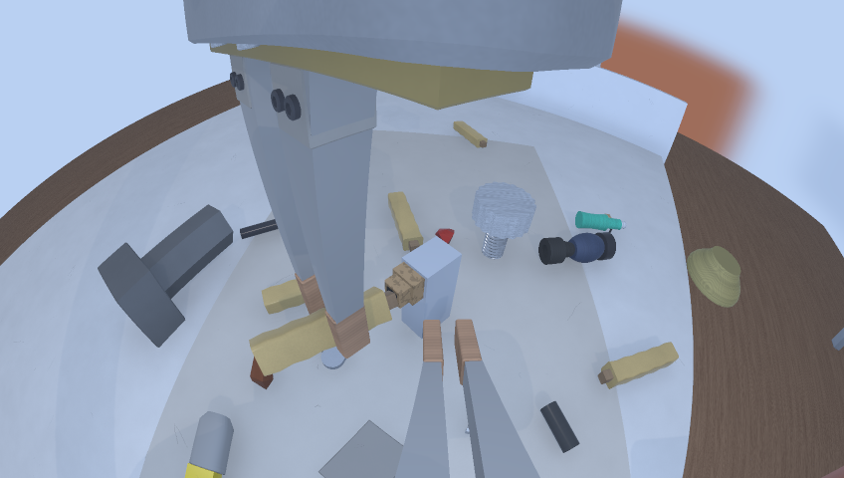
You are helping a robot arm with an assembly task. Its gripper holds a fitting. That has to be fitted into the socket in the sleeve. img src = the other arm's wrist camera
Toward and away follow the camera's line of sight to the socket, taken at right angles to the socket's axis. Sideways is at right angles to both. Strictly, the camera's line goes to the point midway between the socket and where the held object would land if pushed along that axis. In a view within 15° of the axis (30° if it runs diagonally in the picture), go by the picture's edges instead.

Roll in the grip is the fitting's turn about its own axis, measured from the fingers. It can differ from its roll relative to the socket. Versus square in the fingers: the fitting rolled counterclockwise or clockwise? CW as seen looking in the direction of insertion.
Counterclockwise

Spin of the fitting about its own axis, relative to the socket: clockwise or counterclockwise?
Counterclockwise

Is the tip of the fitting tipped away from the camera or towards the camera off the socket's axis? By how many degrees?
Towards, 1°

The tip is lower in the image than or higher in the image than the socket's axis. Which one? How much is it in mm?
Lower, 1.9 mm

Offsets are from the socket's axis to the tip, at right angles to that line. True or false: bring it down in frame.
False

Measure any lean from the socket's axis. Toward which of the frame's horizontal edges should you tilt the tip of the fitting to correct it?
Toward the top edge

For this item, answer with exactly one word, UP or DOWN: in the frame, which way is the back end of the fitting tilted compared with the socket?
UP
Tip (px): (393, 298)
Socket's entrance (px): (391, 294)
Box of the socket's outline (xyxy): [386, 285, 397, 304]
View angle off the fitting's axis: 68°
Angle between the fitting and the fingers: 86°
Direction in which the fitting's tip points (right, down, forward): [0.80, -0.31, 0.51]
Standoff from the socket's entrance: 2.0 mm
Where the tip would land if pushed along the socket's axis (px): (396, 296)
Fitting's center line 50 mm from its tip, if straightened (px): (313, 351)
